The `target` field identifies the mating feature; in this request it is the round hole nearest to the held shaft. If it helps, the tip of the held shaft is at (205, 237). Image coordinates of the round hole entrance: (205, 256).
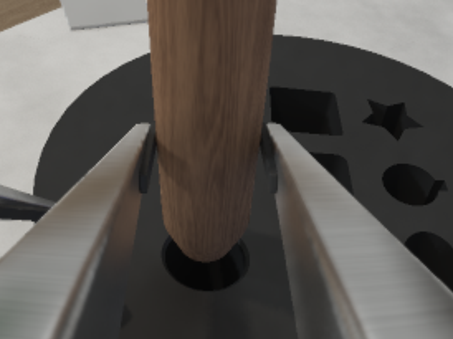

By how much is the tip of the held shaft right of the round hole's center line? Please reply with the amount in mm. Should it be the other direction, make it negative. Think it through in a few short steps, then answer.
Leading end at (205, 237), round hole at (205, 256)
Gap along the axis ≈ 7.4 mm
Pushed straight in, it lands at (203, 250)
Its miss has a component of 3.4 px left
Scale that way ≈ 2.84 px/mm
Offset = 3.4 / 2.84 = 1.2 mm
Answer: -1.2

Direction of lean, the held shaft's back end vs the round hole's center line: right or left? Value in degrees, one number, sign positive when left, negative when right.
4

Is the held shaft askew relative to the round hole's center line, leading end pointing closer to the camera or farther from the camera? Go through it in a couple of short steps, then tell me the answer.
If it were straight, the held shaft would be seen about 40° from end-on
It's seen about 28° from end-on
Its back end leans 40 - 28 = 12° closer to the camera, so its leading end points farther from the camera
Answer: farther

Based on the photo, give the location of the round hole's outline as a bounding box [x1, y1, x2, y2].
[165, 225, 245, 288]

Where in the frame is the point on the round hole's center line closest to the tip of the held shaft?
(208, 243)

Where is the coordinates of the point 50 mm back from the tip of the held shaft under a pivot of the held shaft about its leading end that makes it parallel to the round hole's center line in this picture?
(223, 131)

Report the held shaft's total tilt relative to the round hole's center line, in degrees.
12 degrees
